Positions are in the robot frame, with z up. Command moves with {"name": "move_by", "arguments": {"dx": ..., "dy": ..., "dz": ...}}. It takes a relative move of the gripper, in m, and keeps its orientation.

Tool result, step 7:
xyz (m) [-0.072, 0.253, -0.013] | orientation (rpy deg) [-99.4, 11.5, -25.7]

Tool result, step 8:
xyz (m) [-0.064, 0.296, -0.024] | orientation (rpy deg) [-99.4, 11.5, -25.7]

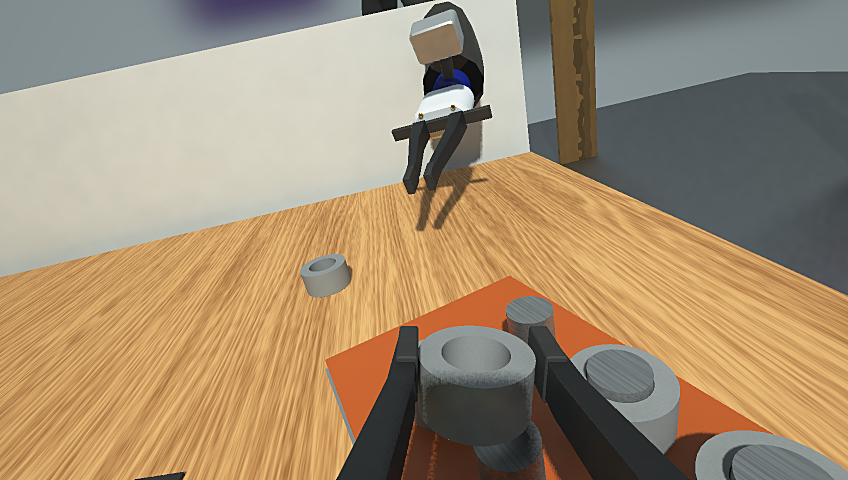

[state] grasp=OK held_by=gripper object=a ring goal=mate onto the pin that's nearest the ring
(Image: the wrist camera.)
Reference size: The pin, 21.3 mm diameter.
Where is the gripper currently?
[-0.064, 0.296, -0.024]

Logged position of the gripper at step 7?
[-0.072, 0.253, -0.013]

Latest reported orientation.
[-99.4, 11.5, -25.7]
